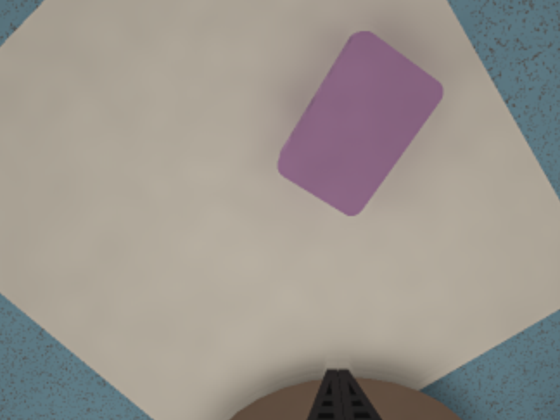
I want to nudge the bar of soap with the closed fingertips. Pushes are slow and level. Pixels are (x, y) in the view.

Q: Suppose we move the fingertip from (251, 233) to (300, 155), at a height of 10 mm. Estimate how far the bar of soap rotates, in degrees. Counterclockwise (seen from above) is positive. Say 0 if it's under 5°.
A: -10

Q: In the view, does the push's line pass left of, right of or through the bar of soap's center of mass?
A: Left of it

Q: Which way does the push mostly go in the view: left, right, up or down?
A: up
